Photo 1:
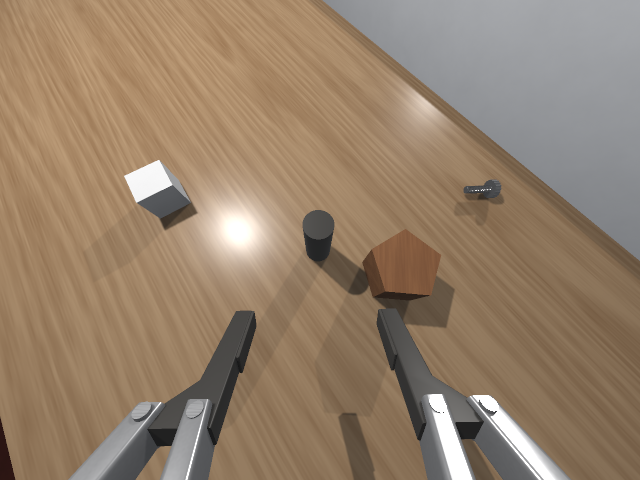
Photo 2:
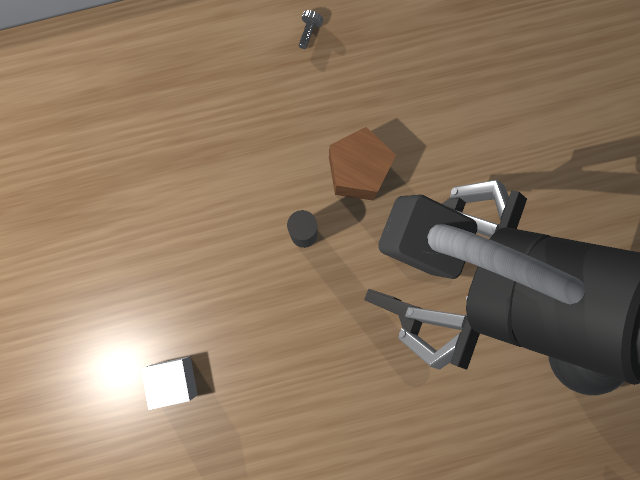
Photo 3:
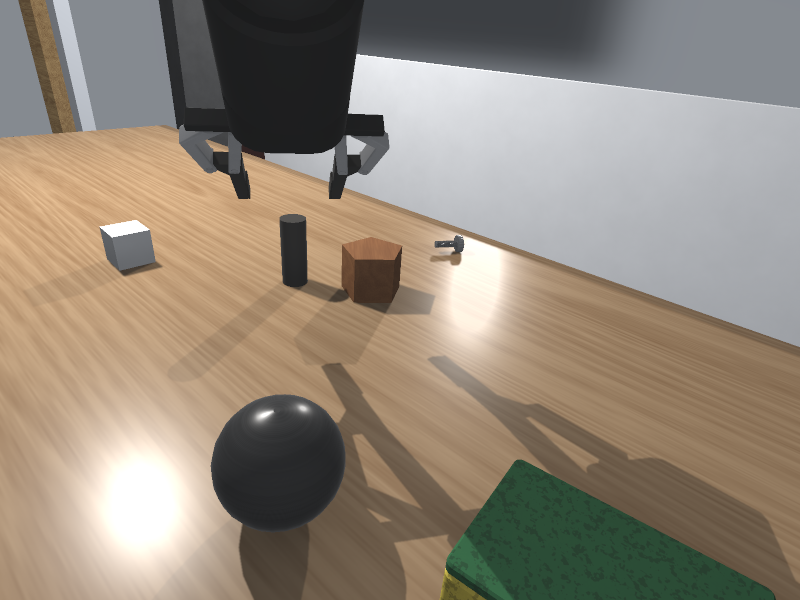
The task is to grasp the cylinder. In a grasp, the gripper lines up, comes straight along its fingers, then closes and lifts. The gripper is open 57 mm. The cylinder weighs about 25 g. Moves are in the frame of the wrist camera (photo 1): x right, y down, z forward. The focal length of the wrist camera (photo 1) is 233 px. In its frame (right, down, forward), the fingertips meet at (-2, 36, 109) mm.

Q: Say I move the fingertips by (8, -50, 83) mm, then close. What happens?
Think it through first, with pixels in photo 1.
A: Open fingertips: (293, 223) and (362, 223)
Their height above the table: 45 mm
Way in: clear.
The fingers overlap it by 28 mm from their tips.
Width at the pads: 25 mm
Once gripped, the pads press on it head-on.
Weight: about 25 g
Center of mass: (318, 239)
The pads can hold that.
Answer: It's held firmly, and lifts cleanly.
